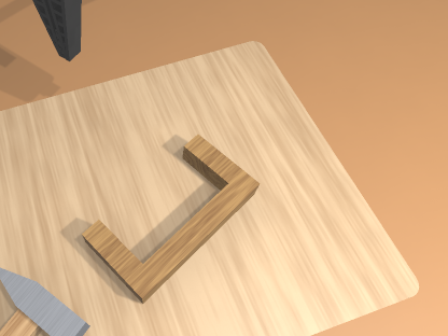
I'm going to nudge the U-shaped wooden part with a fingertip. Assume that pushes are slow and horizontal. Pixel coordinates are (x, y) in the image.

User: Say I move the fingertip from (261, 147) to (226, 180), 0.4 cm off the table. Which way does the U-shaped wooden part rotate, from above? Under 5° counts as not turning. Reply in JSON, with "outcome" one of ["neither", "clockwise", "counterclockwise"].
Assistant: {"outcome": "neither"}
